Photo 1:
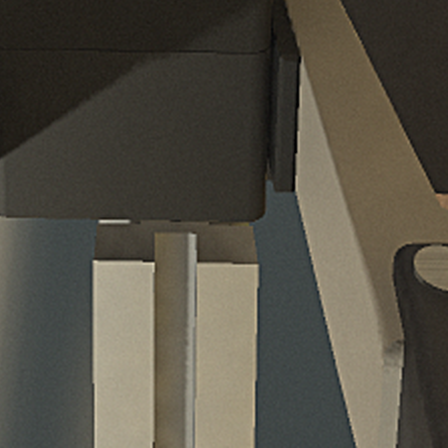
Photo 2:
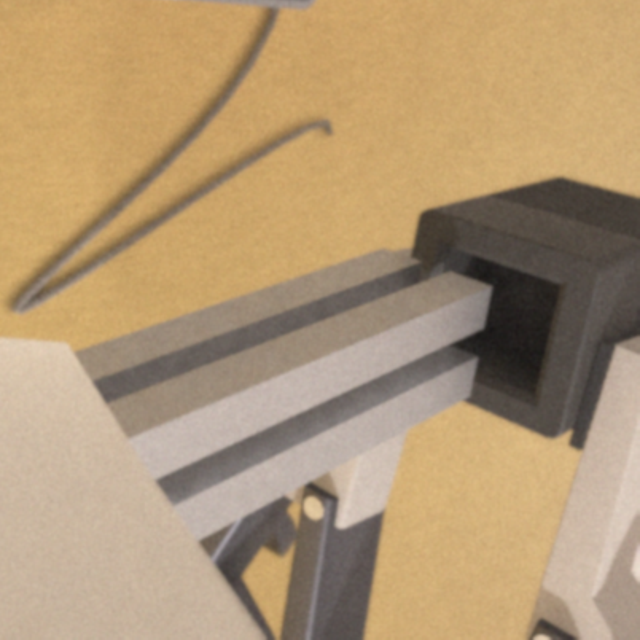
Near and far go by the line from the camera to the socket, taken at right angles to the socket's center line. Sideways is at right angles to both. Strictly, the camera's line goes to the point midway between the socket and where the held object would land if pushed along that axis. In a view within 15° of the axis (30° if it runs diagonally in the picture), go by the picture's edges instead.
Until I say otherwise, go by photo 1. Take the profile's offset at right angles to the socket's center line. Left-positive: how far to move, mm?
5.8 mm
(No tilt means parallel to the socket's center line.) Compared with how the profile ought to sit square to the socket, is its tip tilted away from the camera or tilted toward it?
Away from the camera
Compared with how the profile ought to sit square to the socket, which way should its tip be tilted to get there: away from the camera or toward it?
Toward it
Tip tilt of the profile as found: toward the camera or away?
As found, the tip is tilted 2° away from the camera.
